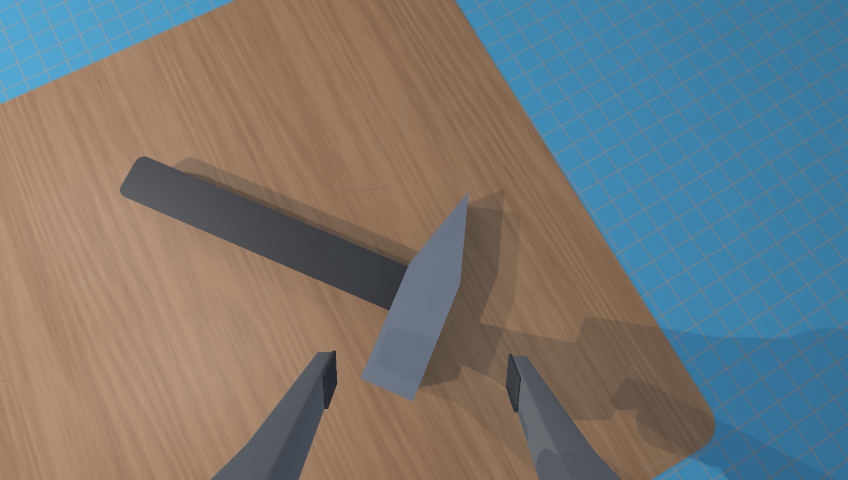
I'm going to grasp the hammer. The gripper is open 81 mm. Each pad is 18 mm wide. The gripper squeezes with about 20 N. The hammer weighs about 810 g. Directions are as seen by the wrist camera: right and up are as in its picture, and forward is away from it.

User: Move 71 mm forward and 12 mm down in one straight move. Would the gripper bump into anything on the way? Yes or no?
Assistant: Yes
